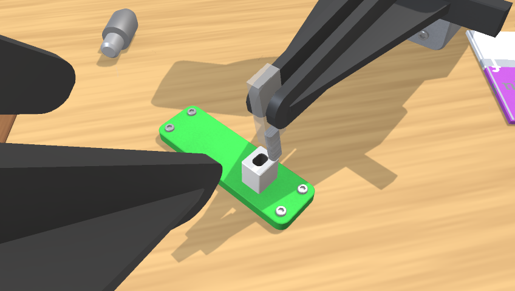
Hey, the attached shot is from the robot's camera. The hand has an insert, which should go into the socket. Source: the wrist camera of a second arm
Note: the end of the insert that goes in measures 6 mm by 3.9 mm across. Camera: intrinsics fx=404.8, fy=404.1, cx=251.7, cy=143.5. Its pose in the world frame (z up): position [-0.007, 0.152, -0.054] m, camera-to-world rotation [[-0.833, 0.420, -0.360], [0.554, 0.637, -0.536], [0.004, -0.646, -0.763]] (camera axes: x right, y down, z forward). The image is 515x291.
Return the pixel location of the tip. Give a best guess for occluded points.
[275, 155]

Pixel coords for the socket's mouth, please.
[260, 159]

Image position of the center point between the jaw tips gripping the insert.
[260, 114]

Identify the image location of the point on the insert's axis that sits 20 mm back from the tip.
[270, 126]

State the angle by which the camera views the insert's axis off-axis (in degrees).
34.7°

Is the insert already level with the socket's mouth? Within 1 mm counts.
no

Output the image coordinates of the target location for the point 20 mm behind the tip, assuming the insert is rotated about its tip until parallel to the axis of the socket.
[277, 123]

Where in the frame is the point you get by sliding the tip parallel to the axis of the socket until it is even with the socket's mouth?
[274, 169]

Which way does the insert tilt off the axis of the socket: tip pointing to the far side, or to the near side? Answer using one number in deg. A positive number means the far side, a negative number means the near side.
4.5

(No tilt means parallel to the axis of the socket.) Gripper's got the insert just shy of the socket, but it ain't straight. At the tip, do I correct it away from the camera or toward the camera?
Toward

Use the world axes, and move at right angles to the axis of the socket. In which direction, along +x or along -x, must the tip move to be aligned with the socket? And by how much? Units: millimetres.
+x, 2.0 mm

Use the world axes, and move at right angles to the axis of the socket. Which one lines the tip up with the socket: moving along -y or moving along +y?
-y

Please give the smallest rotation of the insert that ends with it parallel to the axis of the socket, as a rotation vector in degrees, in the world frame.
[-1, -9, 0]

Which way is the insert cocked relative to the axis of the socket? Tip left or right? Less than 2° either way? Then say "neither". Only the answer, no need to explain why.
right

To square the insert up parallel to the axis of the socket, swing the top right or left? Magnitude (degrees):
right, 7.5°

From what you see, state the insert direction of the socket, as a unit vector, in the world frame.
[0.00, 0.00, -1.00]

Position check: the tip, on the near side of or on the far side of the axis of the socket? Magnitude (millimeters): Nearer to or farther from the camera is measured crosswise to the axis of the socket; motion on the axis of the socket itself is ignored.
near side, 5.1 mm

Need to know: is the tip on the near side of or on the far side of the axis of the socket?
near side

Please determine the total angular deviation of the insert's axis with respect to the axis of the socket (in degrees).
8.7°
